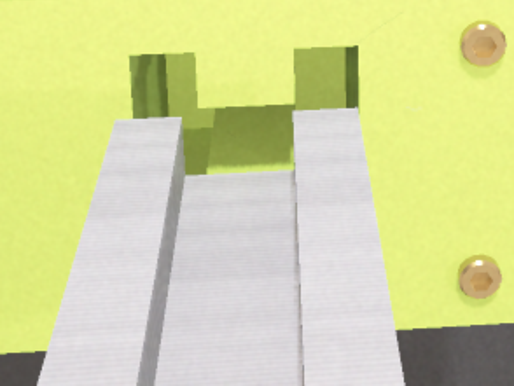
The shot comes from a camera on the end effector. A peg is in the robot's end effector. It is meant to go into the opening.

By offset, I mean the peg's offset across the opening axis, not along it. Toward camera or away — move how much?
2 mm toward the camera.
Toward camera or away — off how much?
2 mm away from the camera.
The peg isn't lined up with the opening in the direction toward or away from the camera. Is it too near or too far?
Too far
